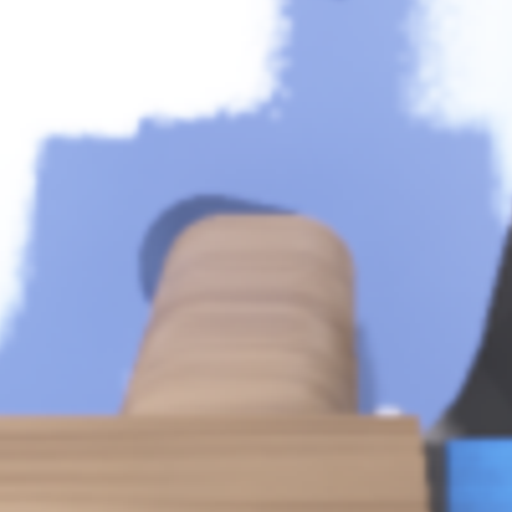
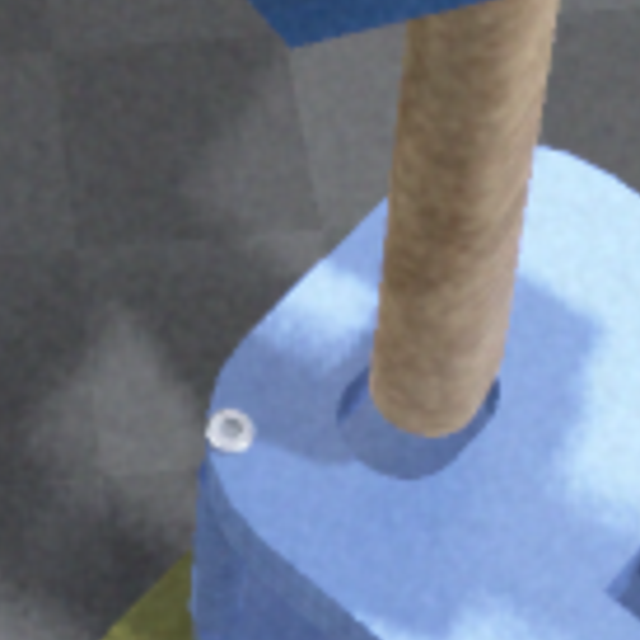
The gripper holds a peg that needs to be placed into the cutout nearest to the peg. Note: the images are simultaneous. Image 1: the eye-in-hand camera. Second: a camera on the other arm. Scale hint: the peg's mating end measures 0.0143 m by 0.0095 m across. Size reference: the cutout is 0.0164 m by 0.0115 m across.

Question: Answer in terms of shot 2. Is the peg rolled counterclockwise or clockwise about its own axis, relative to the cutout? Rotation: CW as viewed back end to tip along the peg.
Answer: Counterclockwise
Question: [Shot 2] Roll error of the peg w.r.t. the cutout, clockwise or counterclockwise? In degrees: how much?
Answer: Counterclockwise, 13°
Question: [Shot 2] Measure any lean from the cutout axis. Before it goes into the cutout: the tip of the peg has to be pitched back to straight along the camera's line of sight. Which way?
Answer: Away from the lens
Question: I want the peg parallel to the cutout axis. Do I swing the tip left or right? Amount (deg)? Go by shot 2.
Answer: Left, 2°
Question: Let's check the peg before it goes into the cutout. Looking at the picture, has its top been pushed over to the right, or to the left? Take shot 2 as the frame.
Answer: Left
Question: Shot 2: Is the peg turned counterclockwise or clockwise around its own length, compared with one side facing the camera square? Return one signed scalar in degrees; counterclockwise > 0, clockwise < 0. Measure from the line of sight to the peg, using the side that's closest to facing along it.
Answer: -18
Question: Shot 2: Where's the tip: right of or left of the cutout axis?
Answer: Right
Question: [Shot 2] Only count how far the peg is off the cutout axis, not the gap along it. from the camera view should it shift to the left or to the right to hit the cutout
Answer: to the left
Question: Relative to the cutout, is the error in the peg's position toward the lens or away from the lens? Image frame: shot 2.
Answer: Toward the lens
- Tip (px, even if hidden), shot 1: (261, 275)
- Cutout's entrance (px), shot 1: (241, 273)
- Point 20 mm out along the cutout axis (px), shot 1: (241, 329)
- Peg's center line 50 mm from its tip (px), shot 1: (228, 491)
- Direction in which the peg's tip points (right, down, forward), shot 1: [0.00, -0.37, 0.93]
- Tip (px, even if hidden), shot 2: (436, 372)
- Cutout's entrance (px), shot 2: (418, 402)
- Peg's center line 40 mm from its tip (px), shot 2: (476, 60)
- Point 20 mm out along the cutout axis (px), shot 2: (440, 274)
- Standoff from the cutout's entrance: 8.3 mm
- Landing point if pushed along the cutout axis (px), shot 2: (427, 423)
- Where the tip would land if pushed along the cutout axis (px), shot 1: (260, 254)
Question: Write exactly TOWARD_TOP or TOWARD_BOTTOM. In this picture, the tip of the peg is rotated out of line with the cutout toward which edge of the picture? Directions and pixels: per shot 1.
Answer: TOWARD_TOP
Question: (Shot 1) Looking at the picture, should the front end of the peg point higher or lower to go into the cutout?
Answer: lower
